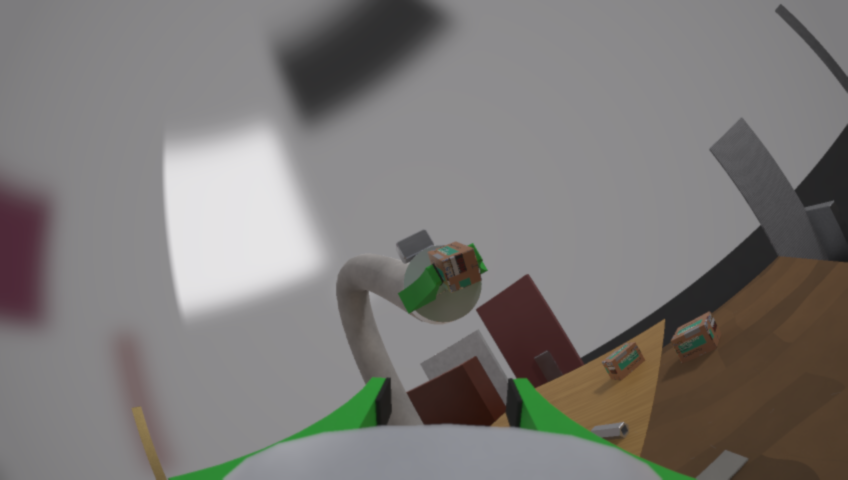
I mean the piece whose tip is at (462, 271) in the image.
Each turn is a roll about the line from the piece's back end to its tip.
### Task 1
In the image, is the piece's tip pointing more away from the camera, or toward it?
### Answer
toward
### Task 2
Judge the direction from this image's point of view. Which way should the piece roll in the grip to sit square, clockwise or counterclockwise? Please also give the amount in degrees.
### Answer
6.8° counterclockwise
